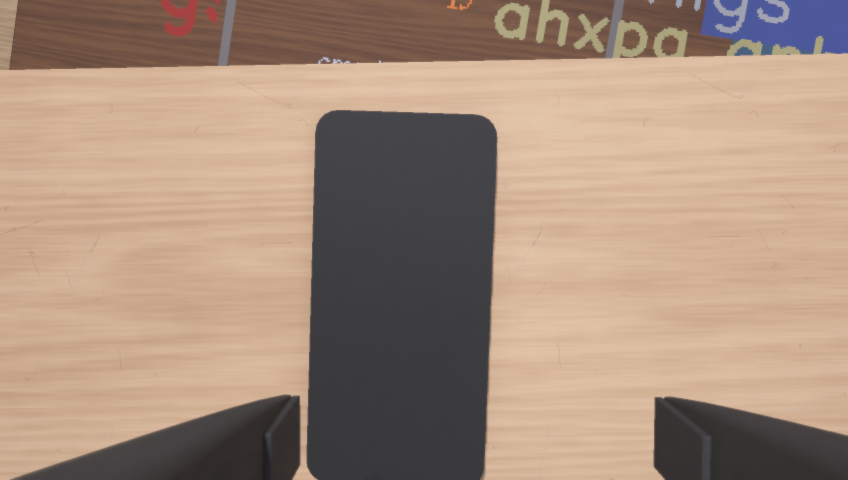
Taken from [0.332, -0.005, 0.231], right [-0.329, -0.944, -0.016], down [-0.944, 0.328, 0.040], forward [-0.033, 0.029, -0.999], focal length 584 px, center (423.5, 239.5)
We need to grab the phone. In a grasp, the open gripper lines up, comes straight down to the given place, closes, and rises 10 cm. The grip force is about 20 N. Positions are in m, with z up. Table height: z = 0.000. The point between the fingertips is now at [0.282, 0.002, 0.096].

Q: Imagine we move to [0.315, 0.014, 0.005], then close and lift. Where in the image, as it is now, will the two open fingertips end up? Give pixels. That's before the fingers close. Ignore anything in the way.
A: [295, 275] and [506, 275]

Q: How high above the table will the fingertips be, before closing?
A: 0.005 m

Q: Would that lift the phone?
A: Yes
